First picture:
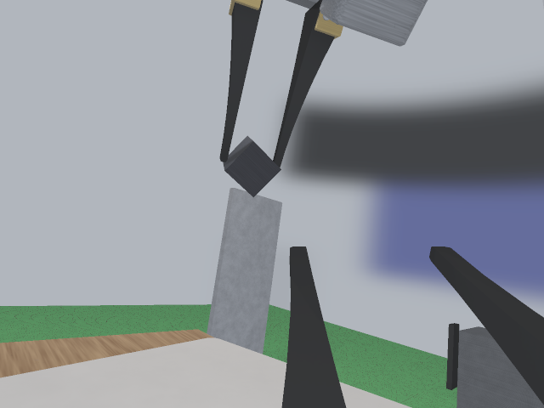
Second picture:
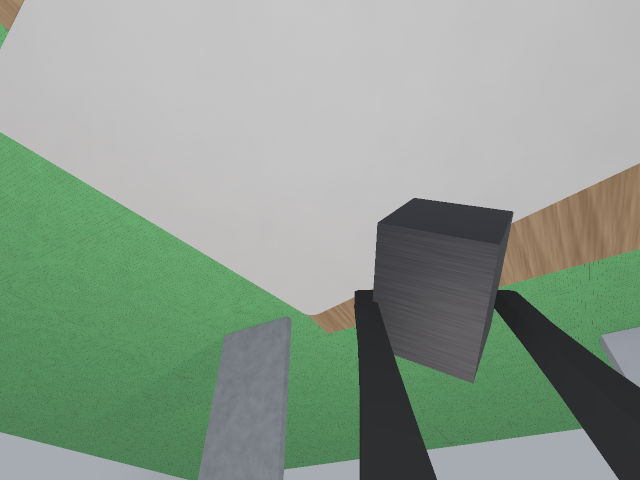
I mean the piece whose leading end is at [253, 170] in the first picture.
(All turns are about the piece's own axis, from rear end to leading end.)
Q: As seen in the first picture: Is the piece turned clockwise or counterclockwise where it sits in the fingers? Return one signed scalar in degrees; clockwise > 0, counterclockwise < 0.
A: +32
